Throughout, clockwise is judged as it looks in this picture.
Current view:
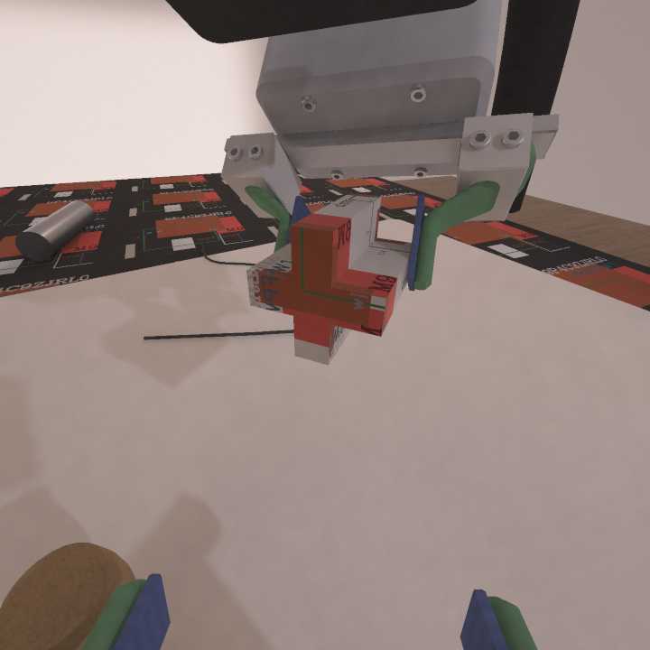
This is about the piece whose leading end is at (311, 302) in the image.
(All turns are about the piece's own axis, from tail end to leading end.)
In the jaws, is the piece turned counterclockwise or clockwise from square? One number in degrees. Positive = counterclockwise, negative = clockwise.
-5.3
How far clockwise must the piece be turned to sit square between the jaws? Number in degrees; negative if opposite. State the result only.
-5.3
